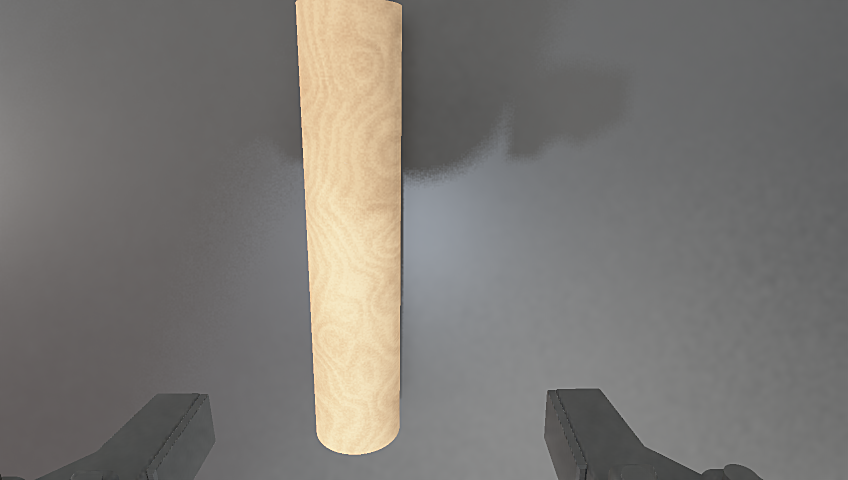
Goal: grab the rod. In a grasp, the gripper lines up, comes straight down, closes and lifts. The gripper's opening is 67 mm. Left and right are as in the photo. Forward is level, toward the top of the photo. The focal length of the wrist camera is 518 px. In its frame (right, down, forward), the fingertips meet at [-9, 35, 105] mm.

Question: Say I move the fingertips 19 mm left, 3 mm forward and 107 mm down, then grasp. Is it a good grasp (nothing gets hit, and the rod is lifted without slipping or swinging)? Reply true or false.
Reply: true

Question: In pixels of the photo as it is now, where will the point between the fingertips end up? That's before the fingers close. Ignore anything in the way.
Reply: [353, 242]

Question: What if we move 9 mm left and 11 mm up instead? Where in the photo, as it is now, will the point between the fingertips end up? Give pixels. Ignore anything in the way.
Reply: [322, 451]

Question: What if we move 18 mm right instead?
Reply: [468, 415]

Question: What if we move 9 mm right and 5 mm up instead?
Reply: [425, 432]

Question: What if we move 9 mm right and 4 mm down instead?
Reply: [422, 402]

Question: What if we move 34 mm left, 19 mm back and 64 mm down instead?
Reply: [295, 346]
